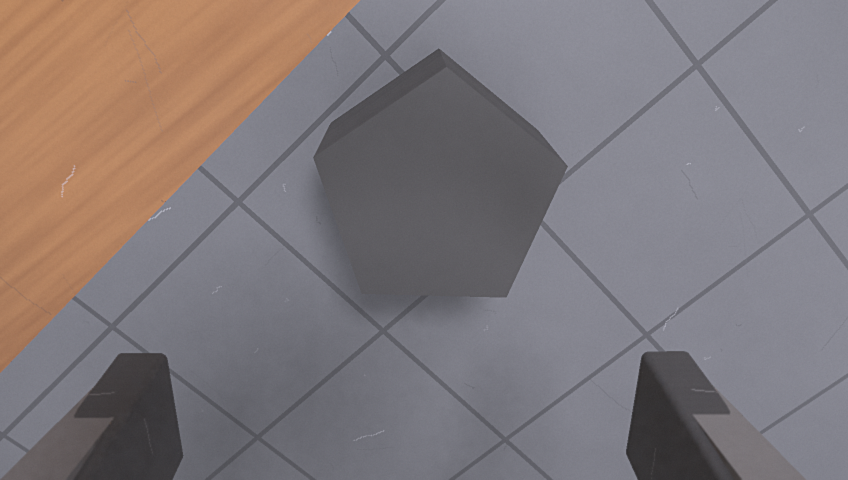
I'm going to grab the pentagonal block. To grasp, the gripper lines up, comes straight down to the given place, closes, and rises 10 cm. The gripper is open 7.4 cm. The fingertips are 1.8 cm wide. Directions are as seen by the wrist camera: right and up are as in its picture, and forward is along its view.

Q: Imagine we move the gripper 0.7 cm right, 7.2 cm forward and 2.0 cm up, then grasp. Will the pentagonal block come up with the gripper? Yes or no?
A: Yes
